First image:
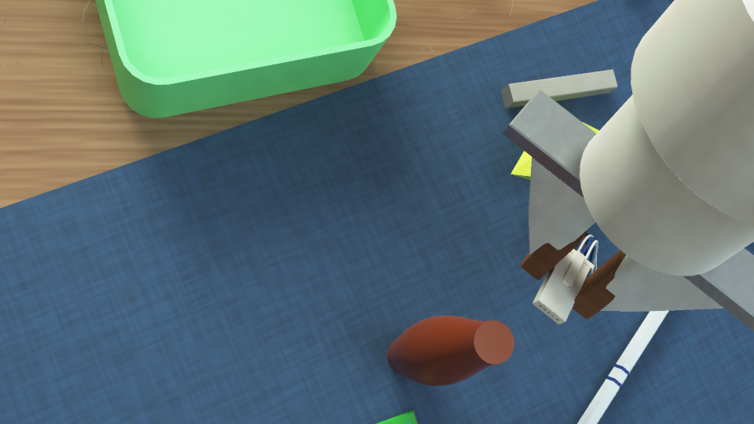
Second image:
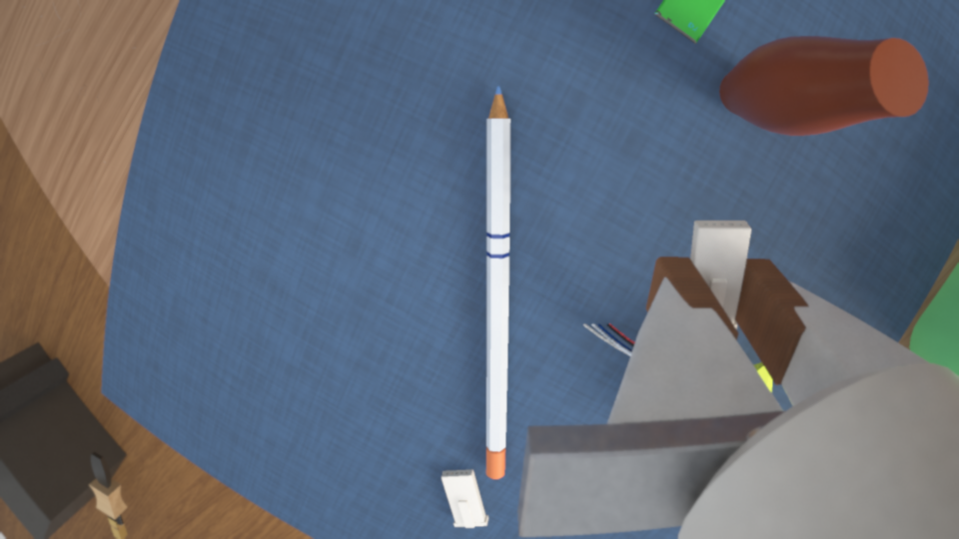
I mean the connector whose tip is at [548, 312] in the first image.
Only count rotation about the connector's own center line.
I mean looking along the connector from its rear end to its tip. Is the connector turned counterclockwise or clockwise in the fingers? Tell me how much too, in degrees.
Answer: Counterclockwise, 8°

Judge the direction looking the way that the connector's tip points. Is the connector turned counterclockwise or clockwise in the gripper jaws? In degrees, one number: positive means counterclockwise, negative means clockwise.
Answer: 8

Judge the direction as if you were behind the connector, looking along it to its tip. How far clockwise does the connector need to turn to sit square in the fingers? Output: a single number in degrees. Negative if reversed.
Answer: 8

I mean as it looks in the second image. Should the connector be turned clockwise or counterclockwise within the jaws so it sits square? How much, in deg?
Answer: Counterclockwise, 8°

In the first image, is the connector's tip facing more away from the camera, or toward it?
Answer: Toward
